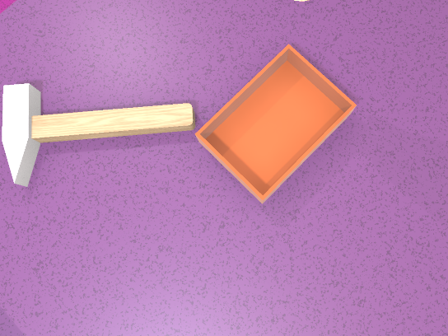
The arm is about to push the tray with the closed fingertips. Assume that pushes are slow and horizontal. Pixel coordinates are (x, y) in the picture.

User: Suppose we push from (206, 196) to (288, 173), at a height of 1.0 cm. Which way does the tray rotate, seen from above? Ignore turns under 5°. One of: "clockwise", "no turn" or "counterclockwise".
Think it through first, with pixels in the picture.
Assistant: In the picture, it goes mostly right.
The center of mass is at (275, 125).
The push's line passes below the center of mass.
Pushing right, below the center of mass, turns it counterclockwise.
Answer: counterclockwise
